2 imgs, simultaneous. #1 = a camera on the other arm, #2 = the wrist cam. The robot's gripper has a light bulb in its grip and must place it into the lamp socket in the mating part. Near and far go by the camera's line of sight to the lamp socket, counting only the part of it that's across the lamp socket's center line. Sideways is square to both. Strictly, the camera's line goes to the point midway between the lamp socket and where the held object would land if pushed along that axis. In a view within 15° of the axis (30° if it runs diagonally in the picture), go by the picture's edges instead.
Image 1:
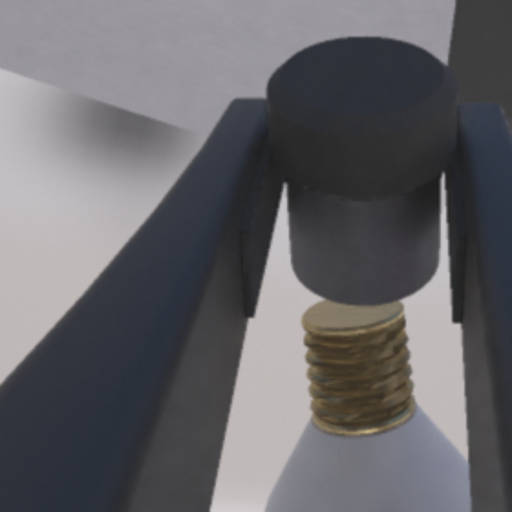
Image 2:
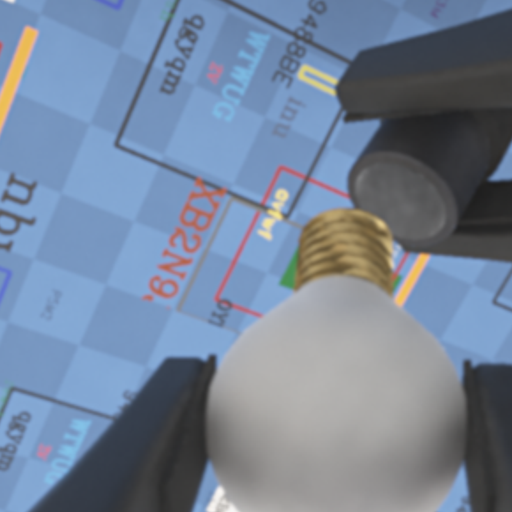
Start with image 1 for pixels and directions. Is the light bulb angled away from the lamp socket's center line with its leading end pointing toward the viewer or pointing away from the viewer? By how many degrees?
22.5° away

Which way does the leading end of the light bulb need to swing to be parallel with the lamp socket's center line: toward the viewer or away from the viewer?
Toward

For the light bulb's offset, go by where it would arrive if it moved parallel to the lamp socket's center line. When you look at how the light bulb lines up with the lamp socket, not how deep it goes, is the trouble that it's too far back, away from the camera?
Yes

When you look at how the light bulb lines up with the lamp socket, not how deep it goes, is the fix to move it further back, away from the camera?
No

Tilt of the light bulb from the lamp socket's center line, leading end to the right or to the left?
Left

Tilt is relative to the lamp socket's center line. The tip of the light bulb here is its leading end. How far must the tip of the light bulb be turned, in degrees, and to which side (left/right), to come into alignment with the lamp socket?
4.9 degrees, right

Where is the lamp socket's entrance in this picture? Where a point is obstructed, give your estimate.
(365, 257)

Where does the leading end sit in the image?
(352, 309)

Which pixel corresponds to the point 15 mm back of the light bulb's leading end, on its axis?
(364, 419)

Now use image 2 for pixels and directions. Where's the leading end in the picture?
(346, 240)

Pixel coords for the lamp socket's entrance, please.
(399, 202)

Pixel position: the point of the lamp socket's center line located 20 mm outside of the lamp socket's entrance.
(343, 293)

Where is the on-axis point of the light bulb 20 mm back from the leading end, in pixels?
(340, 346)

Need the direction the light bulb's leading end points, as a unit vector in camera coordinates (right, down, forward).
[0.04, -0.75, 0.66]

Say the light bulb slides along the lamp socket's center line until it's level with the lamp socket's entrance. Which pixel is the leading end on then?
(377, 192)

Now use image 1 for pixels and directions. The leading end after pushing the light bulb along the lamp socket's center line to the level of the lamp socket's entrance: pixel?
(350, 241)

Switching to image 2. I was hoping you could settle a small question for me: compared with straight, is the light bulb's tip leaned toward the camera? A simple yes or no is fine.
No

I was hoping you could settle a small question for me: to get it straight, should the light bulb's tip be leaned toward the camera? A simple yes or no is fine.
Yes
